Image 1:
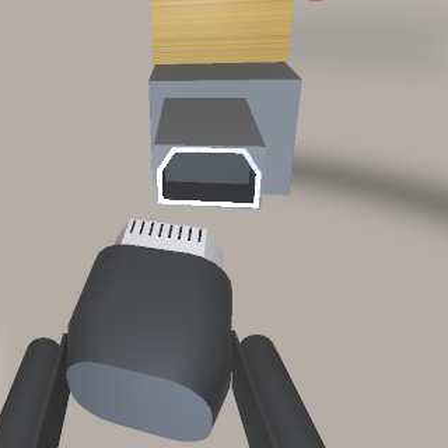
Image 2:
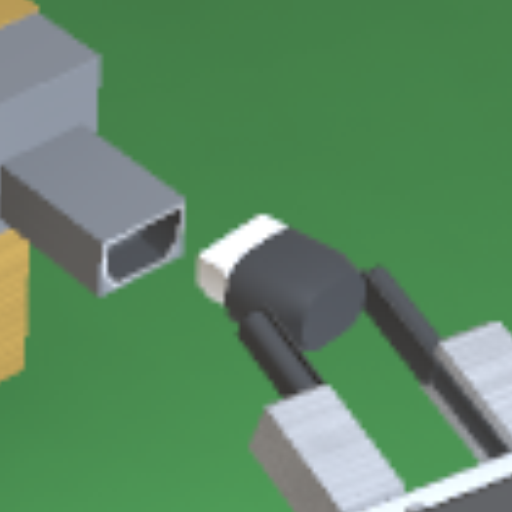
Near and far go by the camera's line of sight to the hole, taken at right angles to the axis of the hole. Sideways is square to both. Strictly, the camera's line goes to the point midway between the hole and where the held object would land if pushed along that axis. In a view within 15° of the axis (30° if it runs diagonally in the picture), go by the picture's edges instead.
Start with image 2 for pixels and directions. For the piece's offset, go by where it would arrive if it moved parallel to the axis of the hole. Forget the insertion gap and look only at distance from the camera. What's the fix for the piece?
Move it toward the camera.
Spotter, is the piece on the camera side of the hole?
No
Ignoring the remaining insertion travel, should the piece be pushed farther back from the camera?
No.
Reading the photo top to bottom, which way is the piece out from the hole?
Toward the top
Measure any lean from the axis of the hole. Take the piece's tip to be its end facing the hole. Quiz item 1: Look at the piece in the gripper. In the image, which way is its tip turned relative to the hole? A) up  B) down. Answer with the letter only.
B
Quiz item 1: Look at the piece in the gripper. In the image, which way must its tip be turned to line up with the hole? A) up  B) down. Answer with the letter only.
A
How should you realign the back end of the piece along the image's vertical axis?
Tilt it down
